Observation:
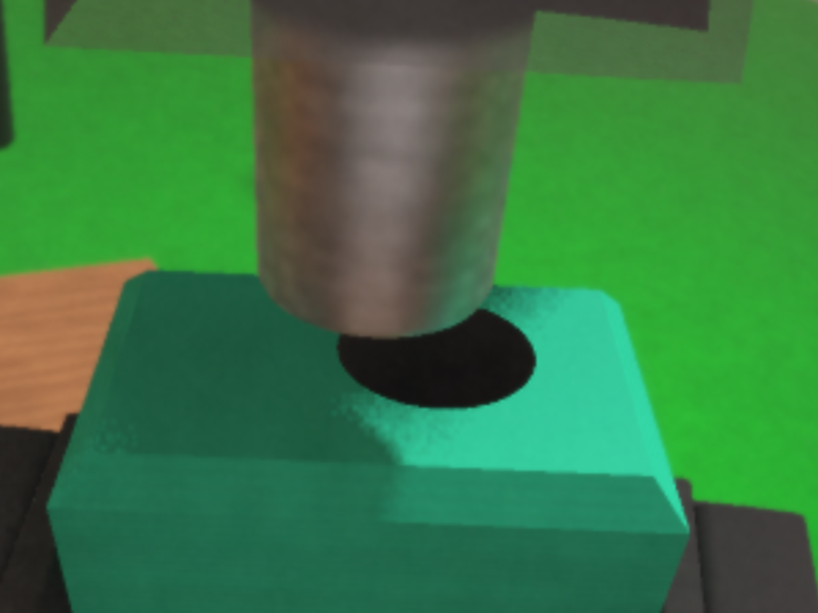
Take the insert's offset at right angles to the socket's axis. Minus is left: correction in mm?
3.2 mm
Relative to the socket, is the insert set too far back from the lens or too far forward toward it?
Too far forward toward the lens, 5.7 mm.
